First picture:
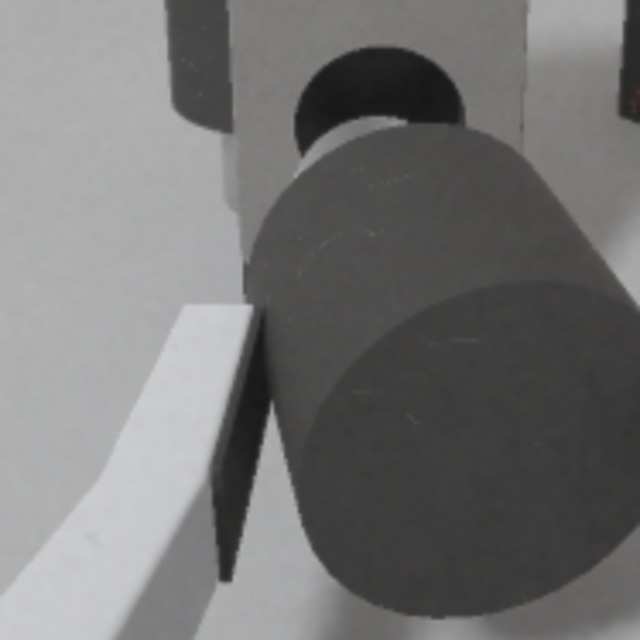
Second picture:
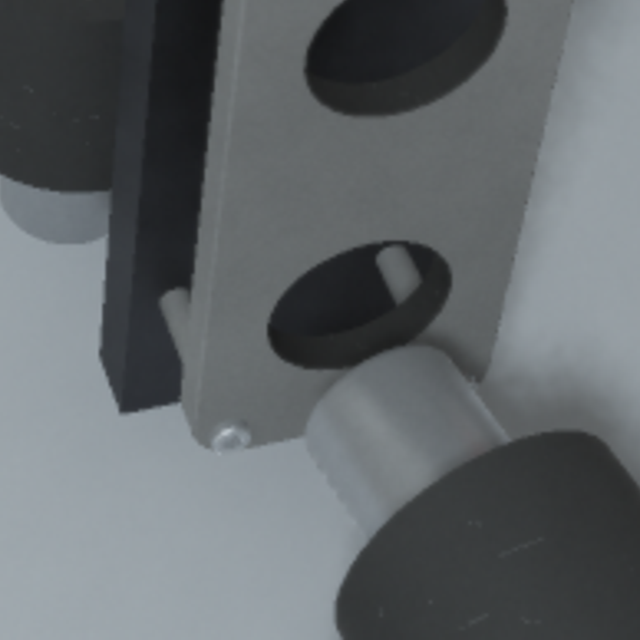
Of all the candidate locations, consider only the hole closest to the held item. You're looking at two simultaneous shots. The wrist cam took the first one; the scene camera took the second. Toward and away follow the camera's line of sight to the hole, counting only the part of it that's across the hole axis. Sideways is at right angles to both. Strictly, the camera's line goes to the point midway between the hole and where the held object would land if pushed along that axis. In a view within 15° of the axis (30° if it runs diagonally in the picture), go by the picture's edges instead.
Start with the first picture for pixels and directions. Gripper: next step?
Swing the held item's tail end 10.5° to the left, pivoting on its tip. Move the held item 2.7 mm to the right and 3.2 mm toward the viewer. Then slide it straight in.
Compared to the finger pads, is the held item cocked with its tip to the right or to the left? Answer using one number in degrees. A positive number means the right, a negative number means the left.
-16.5
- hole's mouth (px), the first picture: (380, 126)
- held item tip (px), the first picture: (368, 184)
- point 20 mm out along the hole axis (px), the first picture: (386, 185)
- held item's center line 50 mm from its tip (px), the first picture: (465, 387)
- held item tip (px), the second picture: (375, 401)
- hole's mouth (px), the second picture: (360, 306)
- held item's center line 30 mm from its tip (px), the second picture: (499, 577)
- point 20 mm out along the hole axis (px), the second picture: (414, 422)
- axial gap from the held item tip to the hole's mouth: 13.2 mm
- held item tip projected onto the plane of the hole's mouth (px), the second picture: (341, 325)
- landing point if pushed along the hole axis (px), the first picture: (365, 145)
